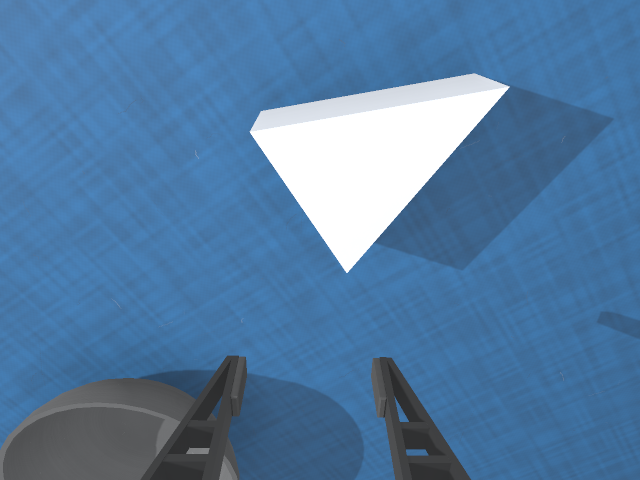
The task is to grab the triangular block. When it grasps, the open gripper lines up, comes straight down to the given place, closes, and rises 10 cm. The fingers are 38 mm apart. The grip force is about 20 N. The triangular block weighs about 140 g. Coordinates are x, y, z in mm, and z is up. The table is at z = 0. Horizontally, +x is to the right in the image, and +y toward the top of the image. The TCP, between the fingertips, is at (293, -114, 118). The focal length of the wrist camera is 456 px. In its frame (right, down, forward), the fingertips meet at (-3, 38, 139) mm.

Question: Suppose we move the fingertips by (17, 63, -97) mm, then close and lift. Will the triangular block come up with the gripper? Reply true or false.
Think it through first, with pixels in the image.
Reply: Open fingertips: (305, 98) and (393, 100)
Their height above the table: 20 mm
Way in: a finger hits the triangular block at (403, 105).
Answer: false

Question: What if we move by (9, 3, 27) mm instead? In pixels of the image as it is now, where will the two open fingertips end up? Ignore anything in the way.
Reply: (268, 430) and (420, 431)

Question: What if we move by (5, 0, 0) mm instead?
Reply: (262, 365) and (386, 366)

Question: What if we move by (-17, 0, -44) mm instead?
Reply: (218, 288) and (315, 289)
